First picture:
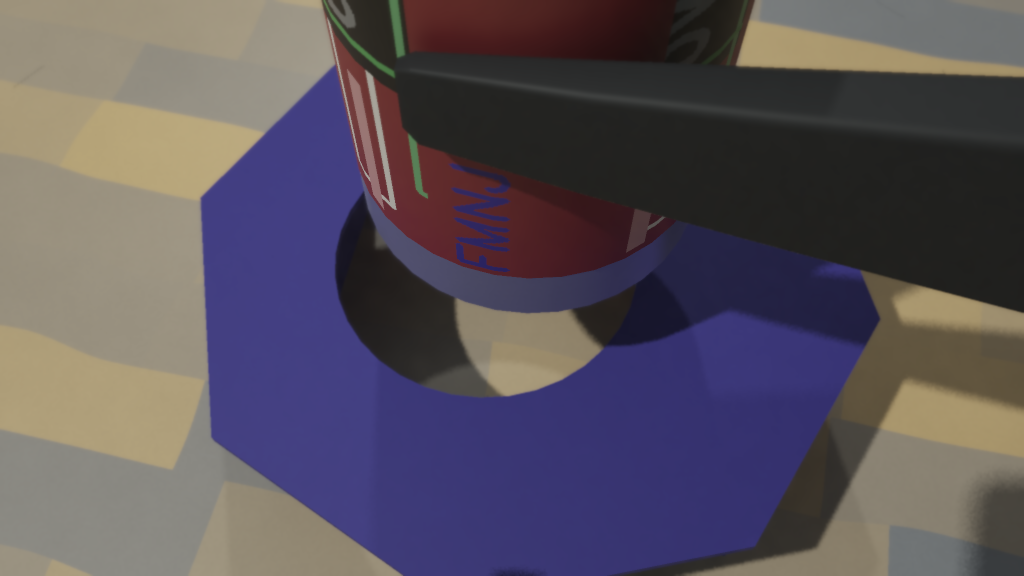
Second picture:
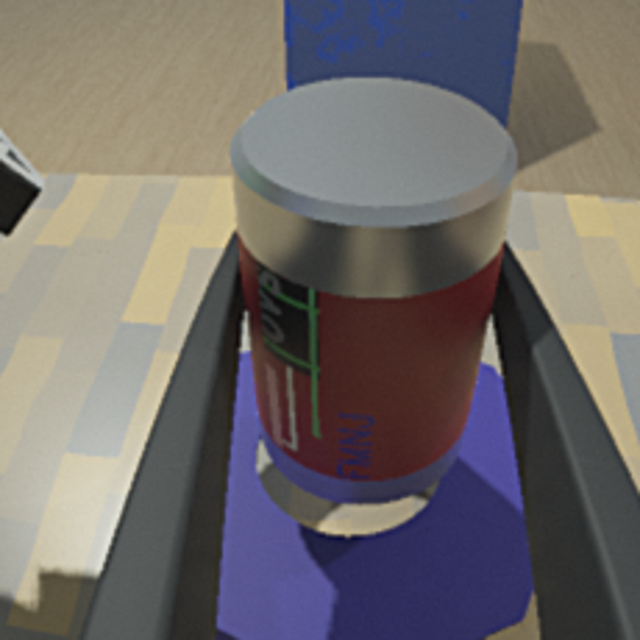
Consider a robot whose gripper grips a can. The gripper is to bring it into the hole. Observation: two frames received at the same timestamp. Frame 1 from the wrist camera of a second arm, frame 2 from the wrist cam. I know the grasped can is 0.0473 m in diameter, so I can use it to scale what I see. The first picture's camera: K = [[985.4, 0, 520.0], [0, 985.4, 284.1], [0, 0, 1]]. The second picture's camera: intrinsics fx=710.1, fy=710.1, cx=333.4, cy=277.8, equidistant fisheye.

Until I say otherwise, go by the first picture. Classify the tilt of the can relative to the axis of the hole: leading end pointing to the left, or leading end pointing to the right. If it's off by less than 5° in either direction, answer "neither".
neither
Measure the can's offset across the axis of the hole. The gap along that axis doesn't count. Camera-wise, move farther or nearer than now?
Nearer
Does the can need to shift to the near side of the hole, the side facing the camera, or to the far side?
near
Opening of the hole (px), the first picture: (486, 257)
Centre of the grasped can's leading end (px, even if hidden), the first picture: (530, 173)
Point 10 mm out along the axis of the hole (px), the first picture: (485, 223)
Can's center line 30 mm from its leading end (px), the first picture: (535, 23)
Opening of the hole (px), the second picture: (349, 453)
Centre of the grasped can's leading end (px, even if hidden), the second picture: (362, 423)
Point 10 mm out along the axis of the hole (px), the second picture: (350, 430)
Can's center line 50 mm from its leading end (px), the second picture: (370, 253)
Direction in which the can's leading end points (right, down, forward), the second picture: [0.00, 0.76, 0.65]
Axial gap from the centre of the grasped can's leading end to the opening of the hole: 20.9 mm
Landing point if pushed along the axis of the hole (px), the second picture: (359, 473)
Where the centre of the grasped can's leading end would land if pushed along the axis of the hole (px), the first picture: (527, 249)
